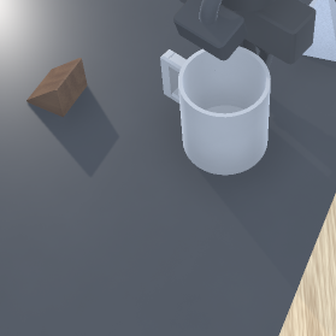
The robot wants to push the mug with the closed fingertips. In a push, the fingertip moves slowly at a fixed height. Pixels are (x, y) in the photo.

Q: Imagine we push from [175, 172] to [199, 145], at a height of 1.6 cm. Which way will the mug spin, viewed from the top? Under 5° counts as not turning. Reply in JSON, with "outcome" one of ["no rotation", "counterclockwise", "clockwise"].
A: {"outcome": "no rotation"}
